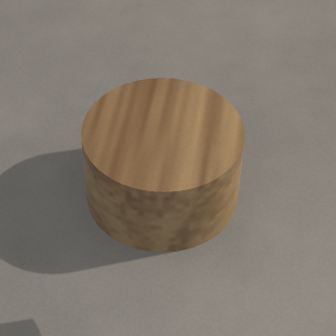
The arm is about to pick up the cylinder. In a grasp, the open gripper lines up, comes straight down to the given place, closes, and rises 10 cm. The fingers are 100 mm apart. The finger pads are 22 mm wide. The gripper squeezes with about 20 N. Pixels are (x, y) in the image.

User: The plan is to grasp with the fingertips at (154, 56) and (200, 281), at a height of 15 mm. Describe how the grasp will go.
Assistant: It's held firmly, and lifts cleanly.
